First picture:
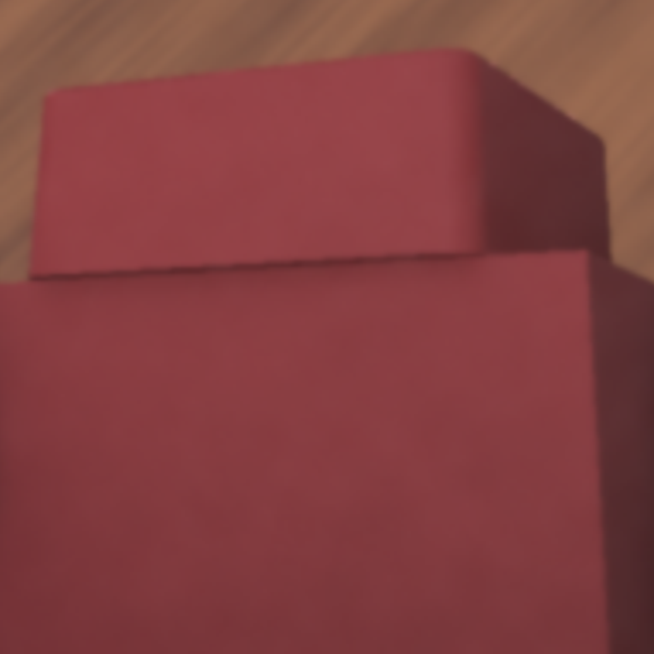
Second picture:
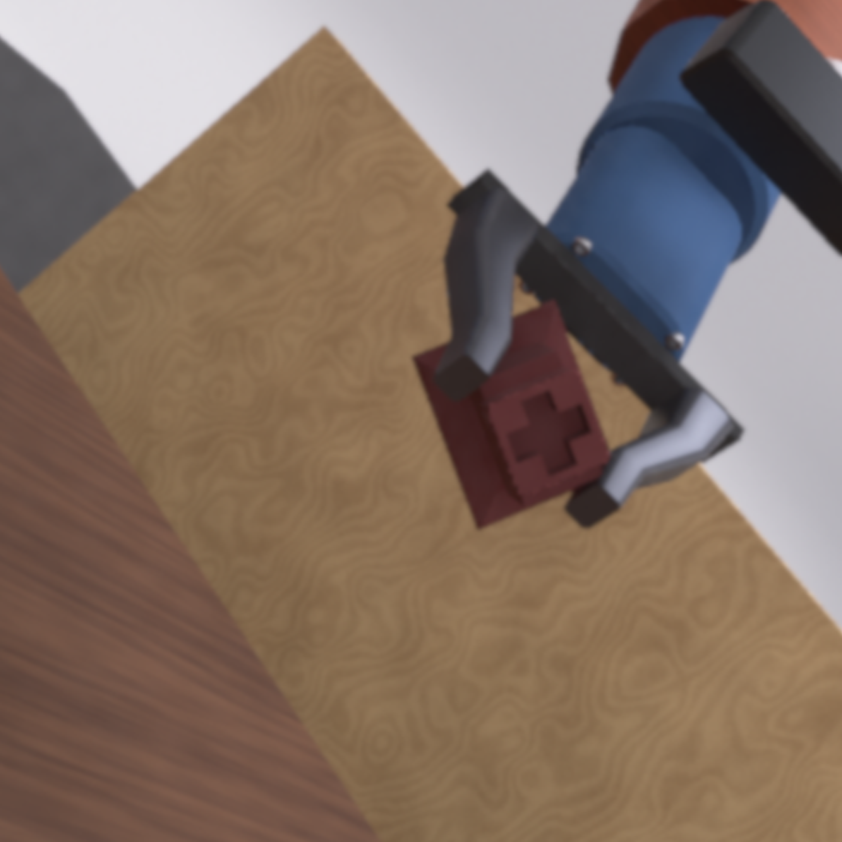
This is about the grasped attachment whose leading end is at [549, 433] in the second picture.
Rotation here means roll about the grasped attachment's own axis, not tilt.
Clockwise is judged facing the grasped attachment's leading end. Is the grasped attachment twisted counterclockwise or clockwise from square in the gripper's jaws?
Clockwise
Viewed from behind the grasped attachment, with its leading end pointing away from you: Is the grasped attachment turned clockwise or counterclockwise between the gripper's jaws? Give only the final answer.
Counterclockwise
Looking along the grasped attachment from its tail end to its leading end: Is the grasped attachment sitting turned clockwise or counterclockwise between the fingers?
Counterclockwise
